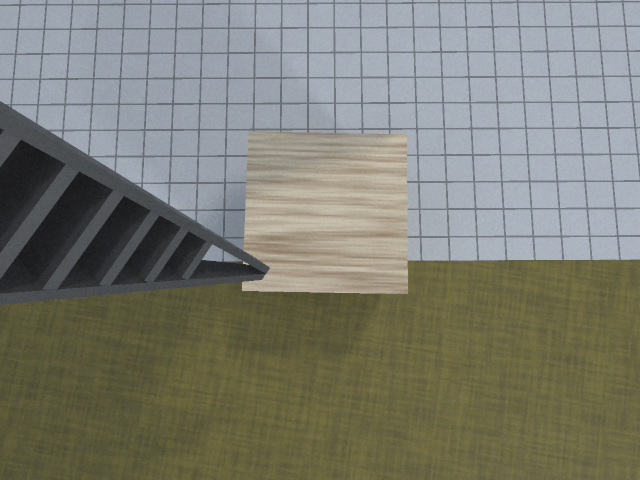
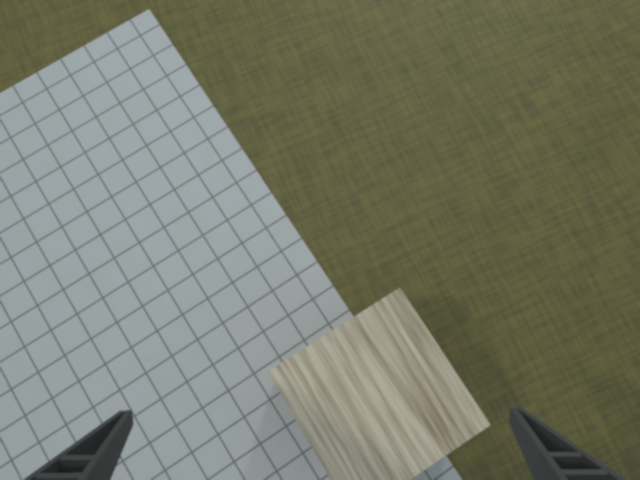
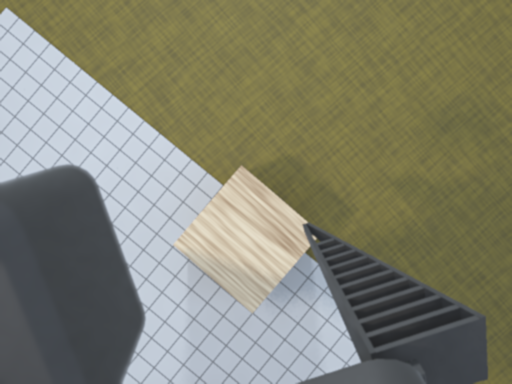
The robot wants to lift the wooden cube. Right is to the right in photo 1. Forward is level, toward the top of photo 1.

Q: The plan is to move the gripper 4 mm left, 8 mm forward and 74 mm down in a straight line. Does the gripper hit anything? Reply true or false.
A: true
